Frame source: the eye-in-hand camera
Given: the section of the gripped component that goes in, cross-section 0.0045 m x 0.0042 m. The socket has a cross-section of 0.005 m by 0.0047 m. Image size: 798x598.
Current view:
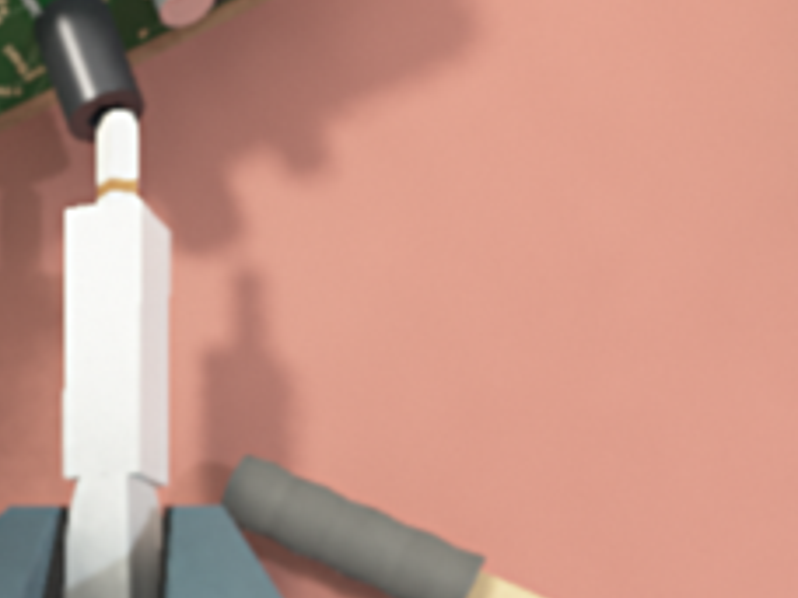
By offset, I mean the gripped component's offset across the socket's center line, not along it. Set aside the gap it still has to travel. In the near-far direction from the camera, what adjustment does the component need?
Move it farther from the camera.
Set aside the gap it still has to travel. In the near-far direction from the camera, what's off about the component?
It's too near the camera.
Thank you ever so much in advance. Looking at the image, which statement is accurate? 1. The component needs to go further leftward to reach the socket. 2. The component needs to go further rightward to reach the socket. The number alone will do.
1
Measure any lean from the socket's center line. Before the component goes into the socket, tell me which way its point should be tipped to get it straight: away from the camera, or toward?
Away
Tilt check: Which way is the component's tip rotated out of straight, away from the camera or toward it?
The tip is rotated 1.9° toward the camera.
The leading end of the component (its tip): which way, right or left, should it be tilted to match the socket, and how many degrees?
Left, 19.9°
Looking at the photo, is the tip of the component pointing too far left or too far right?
It's pointing too far right.
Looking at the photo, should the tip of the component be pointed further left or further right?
It should be pointed further left.
